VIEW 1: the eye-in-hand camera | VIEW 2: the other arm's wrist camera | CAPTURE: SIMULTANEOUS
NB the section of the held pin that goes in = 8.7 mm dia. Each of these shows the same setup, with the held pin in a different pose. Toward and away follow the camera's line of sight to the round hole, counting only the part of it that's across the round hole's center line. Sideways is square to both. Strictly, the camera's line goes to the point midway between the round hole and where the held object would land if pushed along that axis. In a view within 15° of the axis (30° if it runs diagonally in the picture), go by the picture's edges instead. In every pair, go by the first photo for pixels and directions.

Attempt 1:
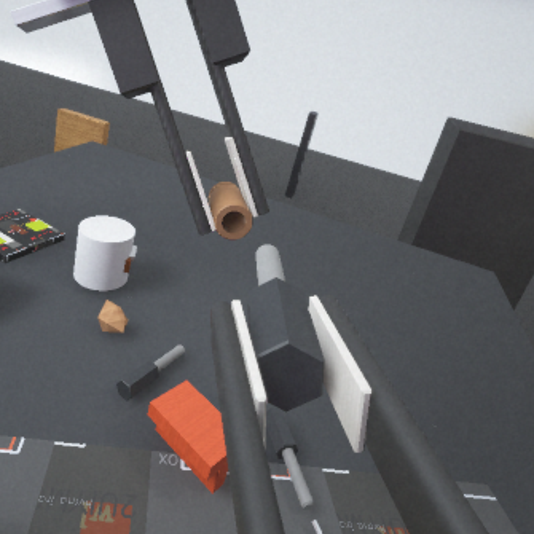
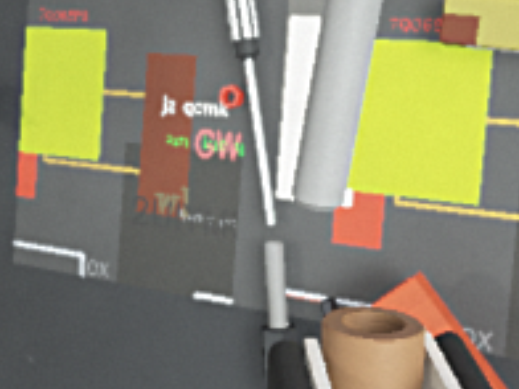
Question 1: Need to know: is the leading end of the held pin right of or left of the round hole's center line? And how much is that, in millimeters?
right, 7.2 mm

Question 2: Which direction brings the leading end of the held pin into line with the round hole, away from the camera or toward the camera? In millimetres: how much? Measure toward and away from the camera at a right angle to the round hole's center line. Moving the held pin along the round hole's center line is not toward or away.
toward, 10.0 mm

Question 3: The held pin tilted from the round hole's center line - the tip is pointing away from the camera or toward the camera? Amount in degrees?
away, 7°

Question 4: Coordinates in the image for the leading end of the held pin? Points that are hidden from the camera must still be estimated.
(267, 254)

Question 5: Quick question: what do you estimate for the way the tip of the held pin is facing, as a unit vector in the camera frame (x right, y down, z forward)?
[0.07, -0.24, 0.97]

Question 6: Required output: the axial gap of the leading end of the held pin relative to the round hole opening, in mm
16.0 mm

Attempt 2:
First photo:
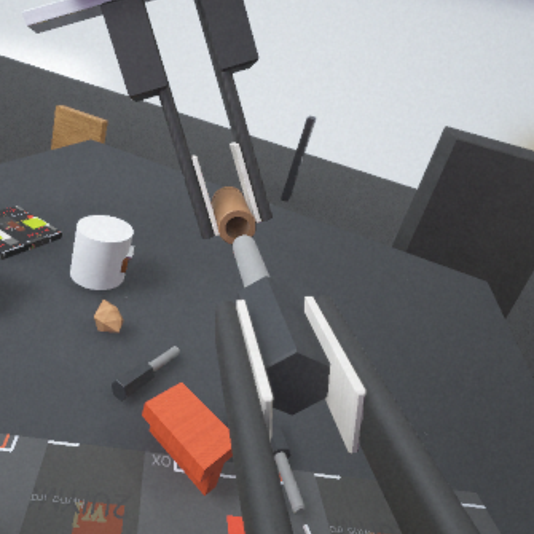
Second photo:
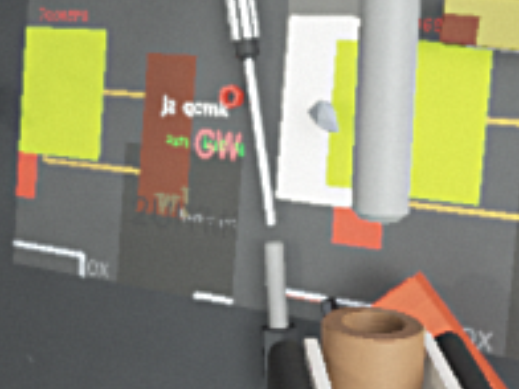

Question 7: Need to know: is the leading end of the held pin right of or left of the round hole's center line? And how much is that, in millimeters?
0.0 mm

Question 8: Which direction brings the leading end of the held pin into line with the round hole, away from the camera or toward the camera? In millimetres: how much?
0.0 mm

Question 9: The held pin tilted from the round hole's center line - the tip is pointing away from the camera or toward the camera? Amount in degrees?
0°

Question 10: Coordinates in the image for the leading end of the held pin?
(243, 244)

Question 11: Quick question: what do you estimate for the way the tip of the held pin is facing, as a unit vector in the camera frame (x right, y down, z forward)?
[-0.08, -0.32, 0.94]

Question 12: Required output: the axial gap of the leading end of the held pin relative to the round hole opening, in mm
15.9 mm

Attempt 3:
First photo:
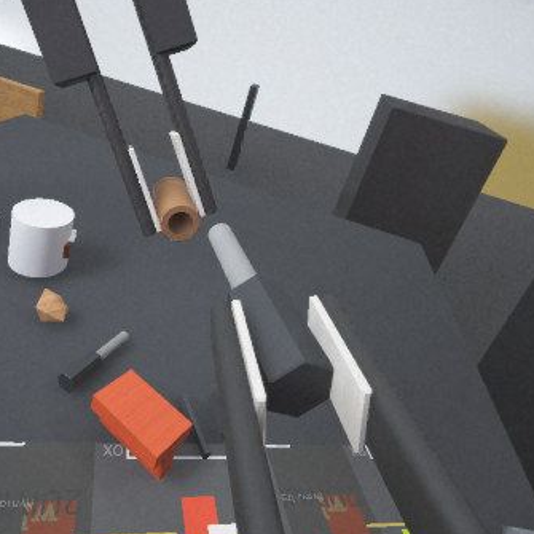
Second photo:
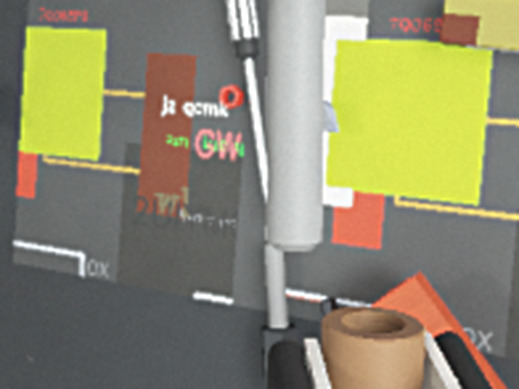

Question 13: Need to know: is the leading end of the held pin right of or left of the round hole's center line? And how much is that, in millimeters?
right, 12.0 mm

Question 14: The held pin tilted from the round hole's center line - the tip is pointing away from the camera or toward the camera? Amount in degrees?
toward, 3°

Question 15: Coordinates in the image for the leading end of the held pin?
(219, 232)

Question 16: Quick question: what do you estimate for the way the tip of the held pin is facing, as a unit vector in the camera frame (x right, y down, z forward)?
[-0.23, -0.41, 0.88]

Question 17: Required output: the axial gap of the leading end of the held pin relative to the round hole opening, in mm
10.7 mm

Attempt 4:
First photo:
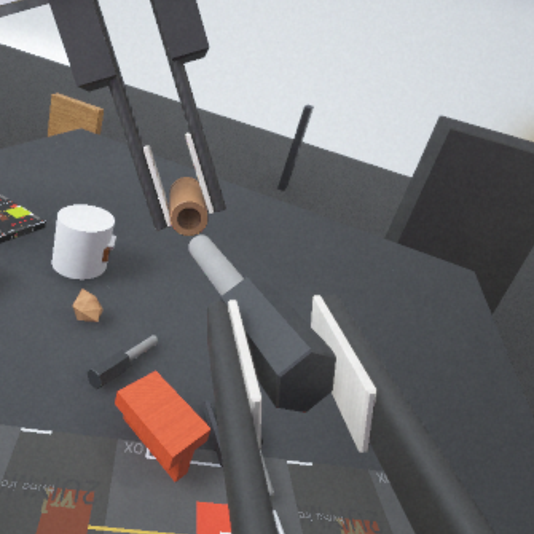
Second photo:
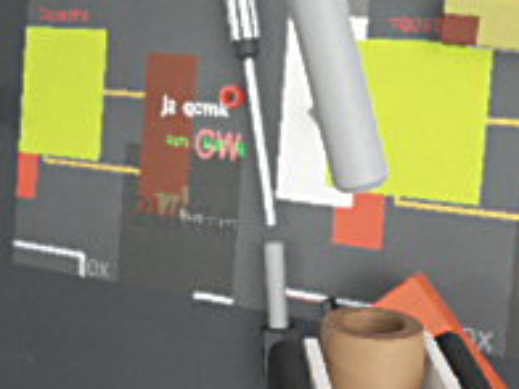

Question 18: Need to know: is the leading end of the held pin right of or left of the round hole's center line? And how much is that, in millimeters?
right, 2.4 mm

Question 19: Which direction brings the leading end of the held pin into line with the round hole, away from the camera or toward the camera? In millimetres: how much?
toward, 2.0 mm

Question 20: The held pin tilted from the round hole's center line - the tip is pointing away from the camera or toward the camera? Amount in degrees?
toward, 2°

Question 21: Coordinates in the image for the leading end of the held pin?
(198, 244)

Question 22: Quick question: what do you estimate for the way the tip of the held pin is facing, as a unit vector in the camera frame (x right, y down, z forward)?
[-0.36, -0.33, 0.88]

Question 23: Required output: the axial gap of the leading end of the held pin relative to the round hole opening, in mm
19.9 mm

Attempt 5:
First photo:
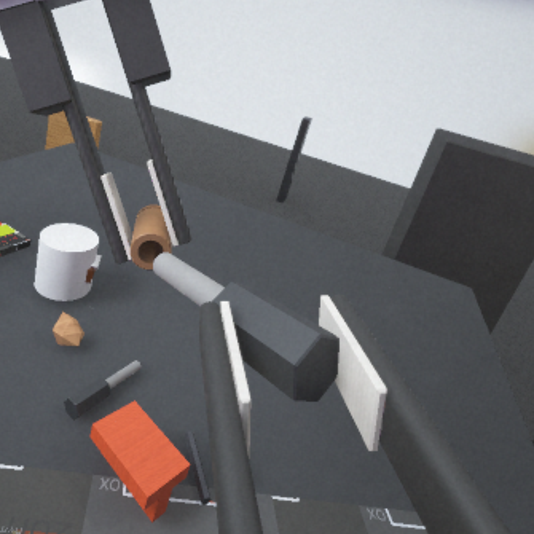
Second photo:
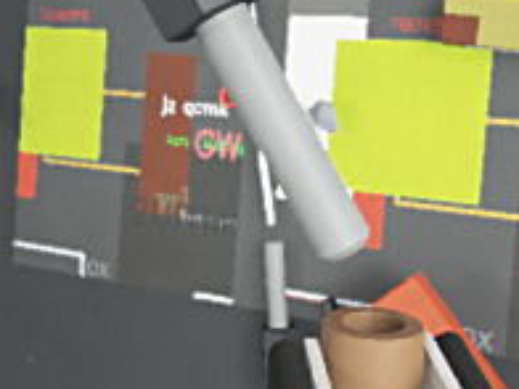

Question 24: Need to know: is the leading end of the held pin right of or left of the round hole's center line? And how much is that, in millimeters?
right, 4.2 mm

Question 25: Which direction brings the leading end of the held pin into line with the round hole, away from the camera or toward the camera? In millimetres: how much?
away, 1.3 mm

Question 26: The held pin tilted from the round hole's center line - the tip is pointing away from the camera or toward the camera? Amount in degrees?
away, 7°

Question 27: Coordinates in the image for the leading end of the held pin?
(161, 263)

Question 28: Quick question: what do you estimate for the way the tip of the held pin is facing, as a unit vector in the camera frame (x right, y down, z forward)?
[-0.57, -0.21, 0.79]

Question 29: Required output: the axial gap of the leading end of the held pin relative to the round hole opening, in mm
10.9 mm
